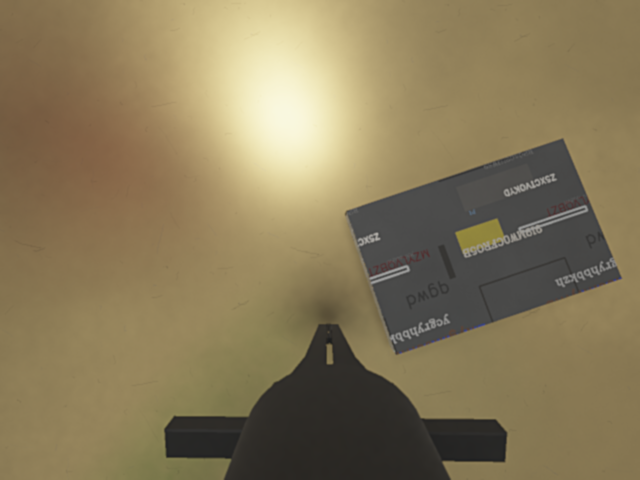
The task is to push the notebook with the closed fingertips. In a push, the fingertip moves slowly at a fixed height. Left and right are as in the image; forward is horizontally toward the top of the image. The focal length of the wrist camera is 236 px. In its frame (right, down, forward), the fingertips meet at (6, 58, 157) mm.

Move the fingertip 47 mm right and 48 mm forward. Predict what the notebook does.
It slides, and turns clockwise by about 10° (seen from above).

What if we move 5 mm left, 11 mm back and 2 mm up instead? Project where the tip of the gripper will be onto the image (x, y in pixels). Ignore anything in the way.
(320, 344)

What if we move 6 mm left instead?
(319, 326)

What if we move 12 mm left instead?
(311, 326)

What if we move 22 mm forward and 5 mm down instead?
(328, 291)
